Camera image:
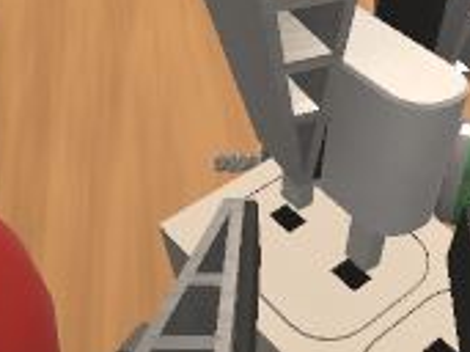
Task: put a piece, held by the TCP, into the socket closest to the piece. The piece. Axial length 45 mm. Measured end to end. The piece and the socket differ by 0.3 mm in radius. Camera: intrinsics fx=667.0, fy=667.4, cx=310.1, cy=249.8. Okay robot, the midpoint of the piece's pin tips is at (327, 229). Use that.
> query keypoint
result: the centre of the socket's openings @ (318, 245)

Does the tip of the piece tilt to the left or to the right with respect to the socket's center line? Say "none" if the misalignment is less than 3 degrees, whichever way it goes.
left
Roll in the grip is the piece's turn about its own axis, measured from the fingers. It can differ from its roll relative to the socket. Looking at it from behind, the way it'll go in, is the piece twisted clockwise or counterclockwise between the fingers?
counterclockwise
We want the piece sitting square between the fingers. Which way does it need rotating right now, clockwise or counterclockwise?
It needs rotating clockwise, by 9°.
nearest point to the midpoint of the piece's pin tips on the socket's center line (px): (317, 221)
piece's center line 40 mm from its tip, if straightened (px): (326, 74)
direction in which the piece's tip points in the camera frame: [-0.09, 0.69, 0.71]
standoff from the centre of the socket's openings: 8.3 mm
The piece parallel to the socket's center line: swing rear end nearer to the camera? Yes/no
yes
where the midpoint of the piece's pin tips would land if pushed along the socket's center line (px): (327, 254)
